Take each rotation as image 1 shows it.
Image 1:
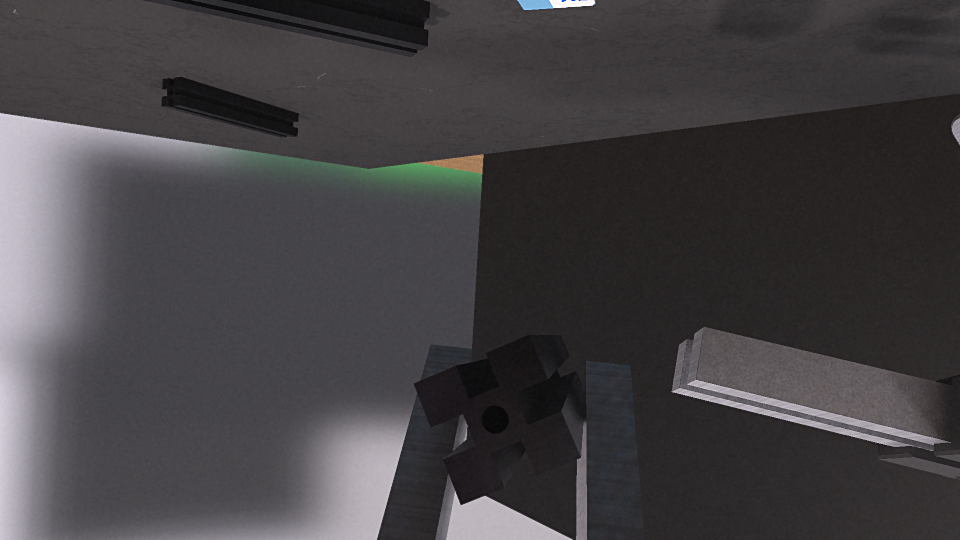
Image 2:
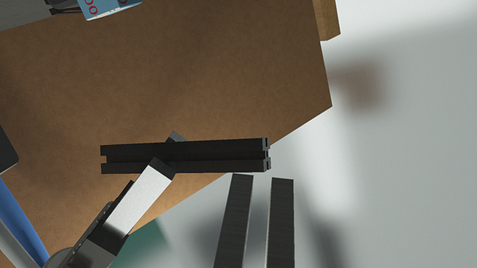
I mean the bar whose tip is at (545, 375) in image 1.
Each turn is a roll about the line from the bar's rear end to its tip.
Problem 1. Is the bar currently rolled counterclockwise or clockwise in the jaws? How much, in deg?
29° counterclockwise
